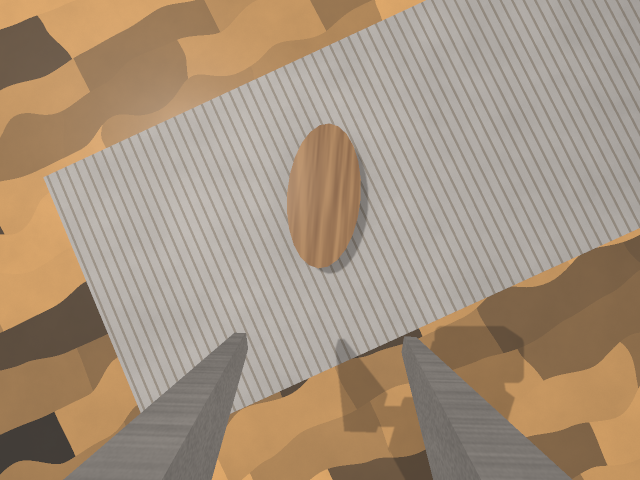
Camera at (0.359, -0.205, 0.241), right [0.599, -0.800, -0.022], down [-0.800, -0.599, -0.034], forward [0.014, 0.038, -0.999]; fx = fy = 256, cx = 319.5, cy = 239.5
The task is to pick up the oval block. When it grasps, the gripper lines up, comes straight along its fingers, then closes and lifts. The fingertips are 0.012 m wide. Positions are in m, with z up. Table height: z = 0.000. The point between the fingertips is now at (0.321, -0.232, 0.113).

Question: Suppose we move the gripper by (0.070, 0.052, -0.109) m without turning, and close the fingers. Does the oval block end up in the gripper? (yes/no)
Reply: yes
